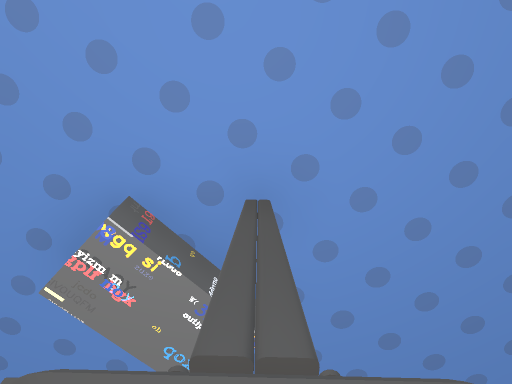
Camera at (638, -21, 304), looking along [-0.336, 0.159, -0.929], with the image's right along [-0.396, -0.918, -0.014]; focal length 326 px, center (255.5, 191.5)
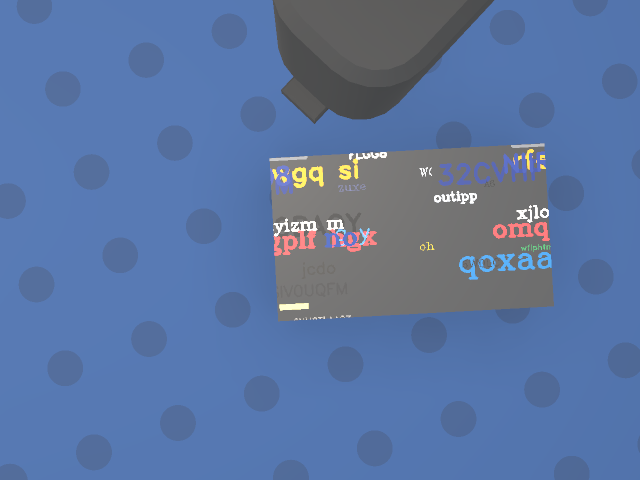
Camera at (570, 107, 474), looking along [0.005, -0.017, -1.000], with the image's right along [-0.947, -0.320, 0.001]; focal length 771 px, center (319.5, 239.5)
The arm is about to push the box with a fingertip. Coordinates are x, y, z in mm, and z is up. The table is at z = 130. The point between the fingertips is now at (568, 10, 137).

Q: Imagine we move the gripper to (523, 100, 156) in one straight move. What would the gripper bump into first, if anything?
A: The box
